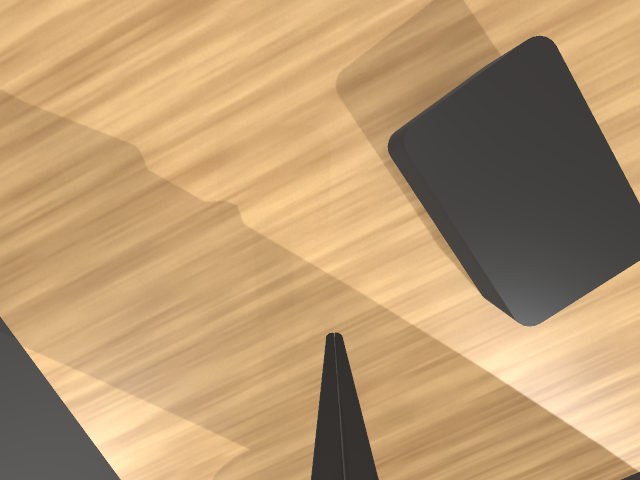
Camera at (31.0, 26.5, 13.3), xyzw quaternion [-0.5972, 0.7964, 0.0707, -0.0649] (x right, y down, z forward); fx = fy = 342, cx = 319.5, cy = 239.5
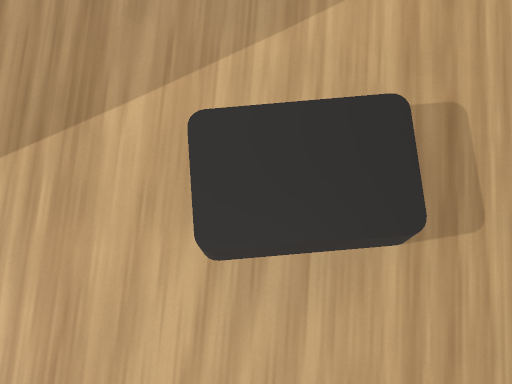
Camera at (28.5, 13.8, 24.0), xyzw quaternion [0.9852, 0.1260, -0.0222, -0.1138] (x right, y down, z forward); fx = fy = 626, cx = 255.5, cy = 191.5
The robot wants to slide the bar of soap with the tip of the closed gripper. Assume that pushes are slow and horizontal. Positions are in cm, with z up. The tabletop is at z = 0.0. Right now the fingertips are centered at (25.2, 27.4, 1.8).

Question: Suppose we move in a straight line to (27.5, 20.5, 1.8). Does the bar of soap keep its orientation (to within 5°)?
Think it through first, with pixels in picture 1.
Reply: The push goes from (334, 335) to (509, 222).
In picture 1, it goes mostly right.
The center of mass is at (512, 190). Projected to the push's height, it's at (523, 191).
The push's line passes below the center of mass.
Pushing right, below the center of mass, turns it counterclockwise.
Answer: No.

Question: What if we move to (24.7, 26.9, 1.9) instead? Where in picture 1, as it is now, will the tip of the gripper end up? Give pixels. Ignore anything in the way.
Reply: (348, 344)
